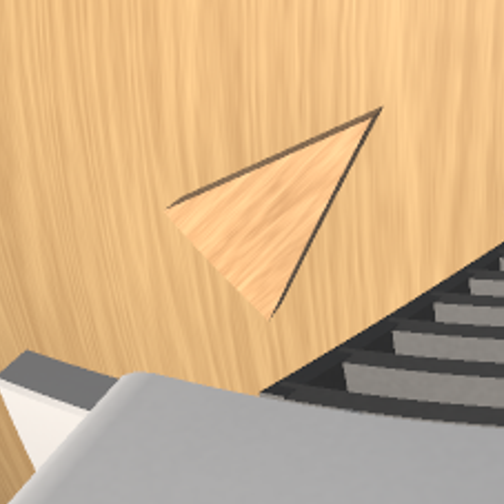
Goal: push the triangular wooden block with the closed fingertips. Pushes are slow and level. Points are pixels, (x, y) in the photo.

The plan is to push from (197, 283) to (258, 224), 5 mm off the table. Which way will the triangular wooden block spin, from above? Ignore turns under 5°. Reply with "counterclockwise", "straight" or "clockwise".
straight
